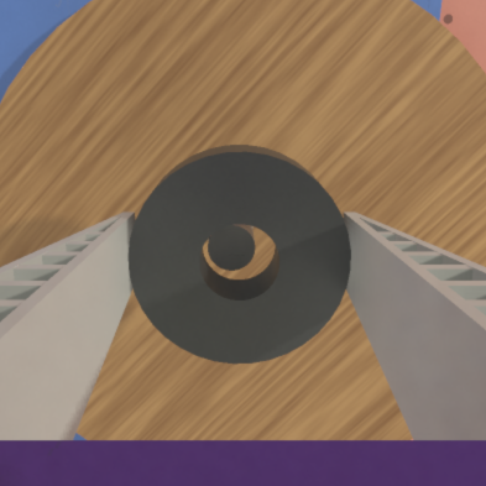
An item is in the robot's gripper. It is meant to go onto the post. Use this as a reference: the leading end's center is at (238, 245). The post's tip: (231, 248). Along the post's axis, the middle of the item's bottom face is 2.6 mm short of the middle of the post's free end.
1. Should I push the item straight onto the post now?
Yes. It's lined up and straight, so slide it straight on.
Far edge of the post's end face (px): (231, 270)
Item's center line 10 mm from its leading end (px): (239, 257)
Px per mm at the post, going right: 3.7
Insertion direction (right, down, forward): [0.00, -0.25, 0.97]
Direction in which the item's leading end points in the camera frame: [0.00, -0.25, 0.97]
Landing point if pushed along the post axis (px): (238, 242)
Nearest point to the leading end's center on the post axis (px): (231, 251)
